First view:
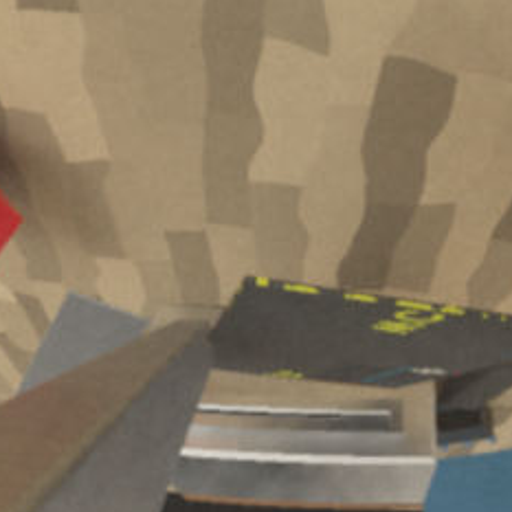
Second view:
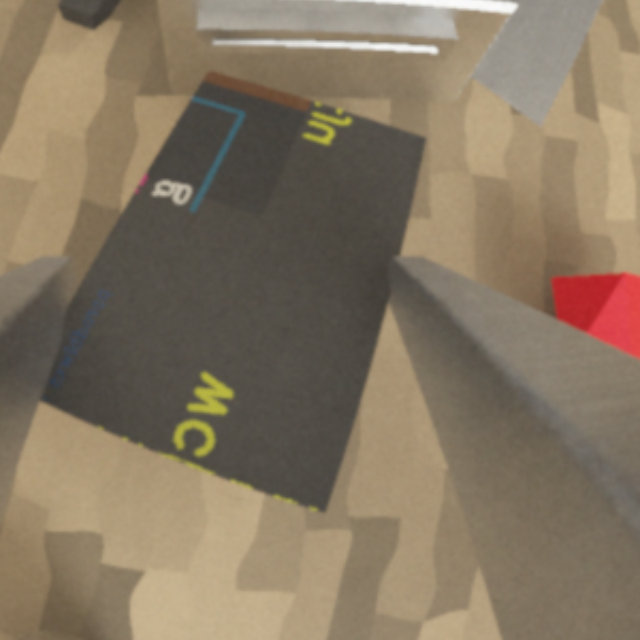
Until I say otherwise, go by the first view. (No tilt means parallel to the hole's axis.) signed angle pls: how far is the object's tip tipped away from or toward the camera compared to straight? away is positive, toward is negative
+23°
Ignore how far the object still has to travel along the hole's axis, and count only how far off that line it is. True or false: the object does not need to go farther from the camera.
True
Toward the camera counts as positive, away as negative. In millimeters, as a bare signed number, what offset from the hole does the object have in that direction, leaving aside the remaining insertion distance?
-3.1
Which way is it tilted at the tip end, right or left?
left
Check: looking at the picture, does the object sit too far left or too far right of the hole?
Too far right
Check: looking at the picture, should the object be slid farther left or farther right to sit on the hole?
Farther left
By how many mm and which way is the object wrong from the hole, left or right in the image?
4.8 mm right
